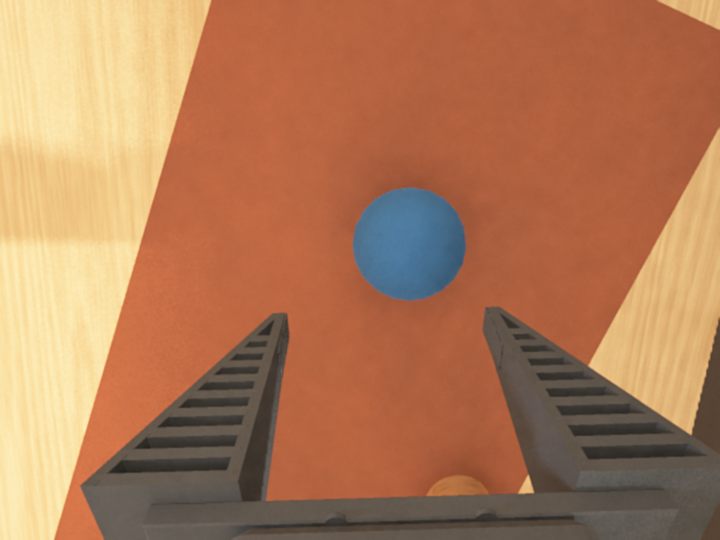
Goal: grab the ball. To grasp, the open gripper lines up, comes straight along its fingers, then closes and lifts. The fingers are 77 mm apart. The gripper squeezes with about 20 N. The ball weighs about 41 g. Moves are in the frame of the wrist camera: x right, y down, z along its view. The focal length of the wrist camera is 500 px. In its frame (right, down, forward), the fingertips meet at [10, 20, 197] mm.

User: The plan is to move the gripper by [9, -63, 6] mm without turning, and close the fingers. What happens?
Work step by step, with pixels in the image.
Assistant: Open fingertips: [313, 168] and [503, 163]
Their height above the table: 40 mm
Way in: clear.
Between the pads: nothing. They close 8 mm to the side of it.
Answer: The fingers miss it, and close on air.
